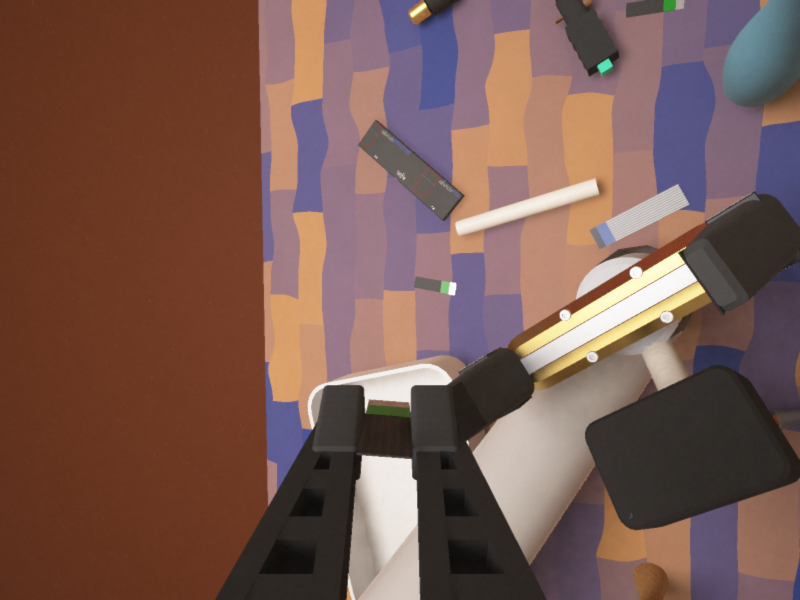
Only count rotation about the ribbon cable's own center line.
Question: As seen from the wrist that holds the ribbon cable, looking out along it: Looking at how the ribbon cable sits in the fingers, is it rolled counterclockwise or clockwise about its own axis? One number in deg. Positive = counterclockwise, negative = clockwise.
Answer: -5

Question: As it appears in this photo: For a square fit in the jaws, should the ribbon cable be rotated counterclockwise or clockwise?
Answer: Counterclockwise

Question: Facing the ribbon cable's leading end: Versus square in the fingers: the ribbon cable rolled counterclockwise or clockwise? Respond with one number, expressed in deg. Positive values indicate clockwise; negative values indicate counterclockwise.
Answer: -5
